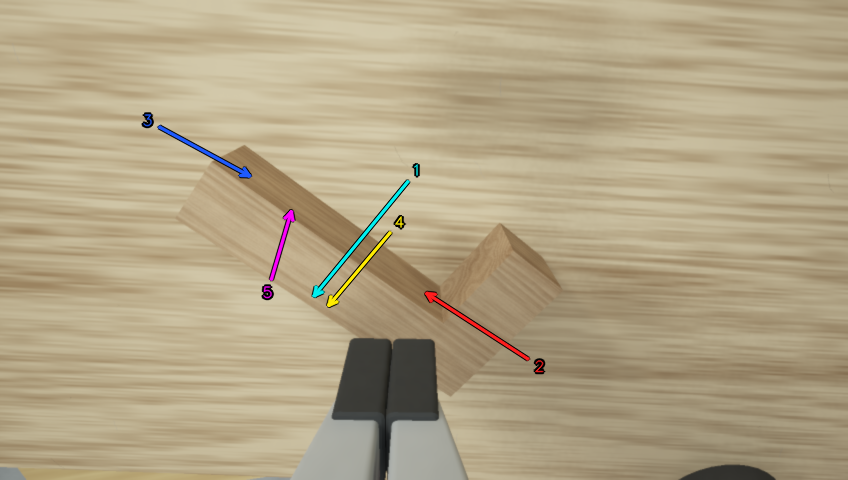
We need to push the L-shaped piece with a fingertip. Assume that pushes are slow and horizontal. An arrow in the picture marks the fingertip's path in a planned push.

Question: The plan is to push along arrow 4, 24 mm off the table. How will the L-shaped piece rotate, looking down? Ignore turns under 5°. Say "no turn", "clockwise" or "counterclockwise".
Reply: counterclockwise
